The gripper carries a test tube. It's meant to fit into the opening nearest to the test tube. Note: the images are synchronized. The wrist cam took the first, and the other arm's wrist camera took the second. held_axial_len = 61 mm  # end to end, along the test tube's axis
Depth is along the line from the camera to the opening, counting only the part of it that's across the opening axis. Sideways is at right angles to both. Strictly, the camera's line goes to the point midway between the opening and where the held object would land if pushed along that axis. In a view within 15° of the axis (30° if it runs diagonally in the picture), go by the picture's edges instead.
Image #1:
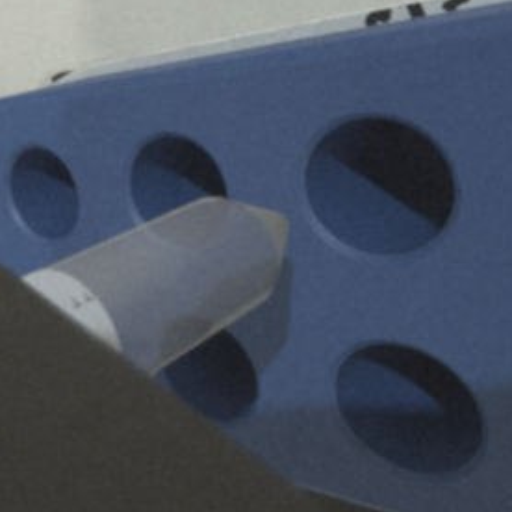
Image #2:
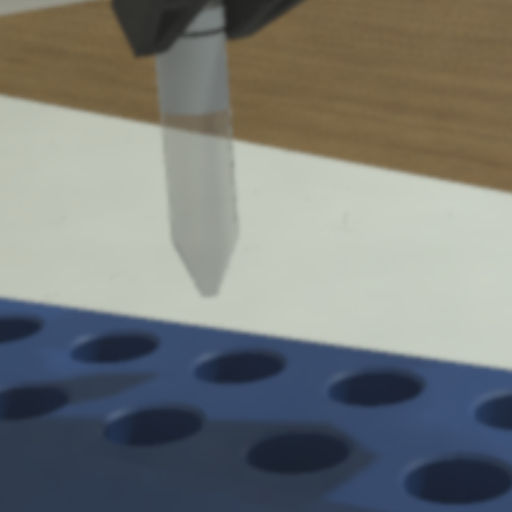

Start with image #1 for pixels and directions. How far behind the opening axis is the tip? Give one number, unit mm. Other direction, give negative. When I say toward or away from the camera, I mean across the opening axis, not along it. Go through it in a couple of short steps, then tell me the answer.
Image #1: tip at x=276, y=225, opening at x=371, y=189
Image #2: tip at x=209, y=294, opening at x=238, y=365
Let g be the gap along the axis, d the offset away from image #1's camera, and s the offset downward in image #1
s ≈ -1.4 mm
In image #1 it looks 8.6 mm out along the axis: 0.45 g + 0.89 d + 0.02 s = 8.6
In image #2 it looks 11.4 mm out along the axis: 0.93 g + 0.03 d - 0.37 s = 11.4
Solving: g = 11.6 mm, d = 3.8 mm
Answer: 3.8
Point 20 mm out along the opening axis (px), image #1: x=268, y=247
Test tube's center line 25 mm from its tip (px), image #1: x=108, y=315
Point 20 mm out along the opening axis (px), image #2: x=229, y=245
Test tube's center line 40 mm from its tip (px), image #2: x=189, y=40
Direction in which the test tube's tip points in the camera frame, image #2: [0.04, 0.94, 0.34]
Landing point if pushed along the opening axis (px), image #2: x=215, y=362
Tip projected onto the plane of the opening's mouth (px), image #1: x=332, y=194
